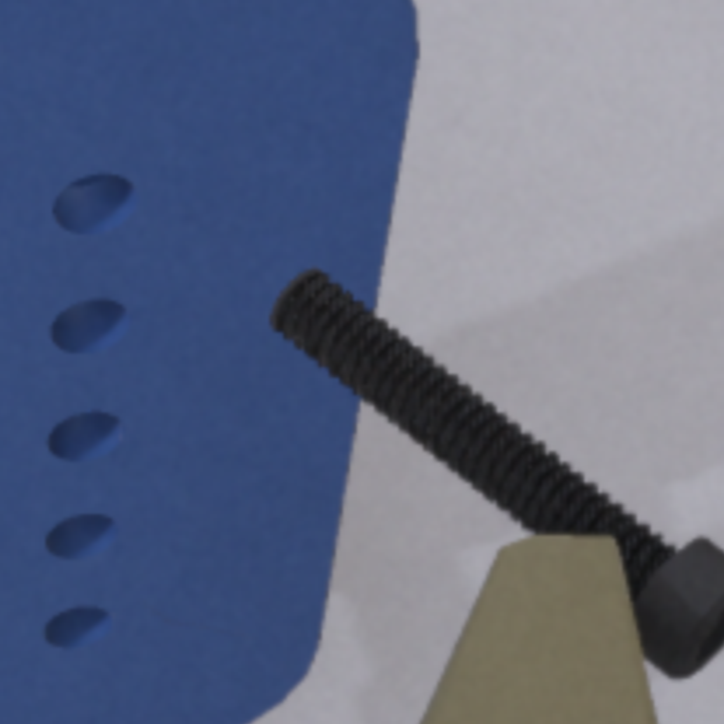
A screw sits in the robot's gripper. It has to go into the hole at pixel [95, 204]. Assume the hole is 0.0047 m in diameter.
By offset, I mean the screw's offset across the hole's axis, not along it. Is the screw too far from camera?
No

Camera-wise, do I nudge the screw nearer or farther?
farther

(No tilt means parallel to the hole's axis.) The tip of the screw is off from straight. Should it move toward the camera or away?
away

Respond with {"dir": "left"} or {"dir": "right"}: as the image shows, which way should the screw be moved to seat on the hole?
{"dir": "left"}

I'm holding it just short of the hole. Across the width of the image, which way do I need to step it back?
To the left.

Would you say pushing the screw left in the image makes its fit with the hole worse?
No

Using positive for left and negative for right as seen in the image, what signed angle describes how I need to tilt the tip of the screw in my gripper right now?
-30°

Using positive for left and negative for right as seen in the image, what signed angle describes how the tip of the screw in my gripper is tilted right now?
30°
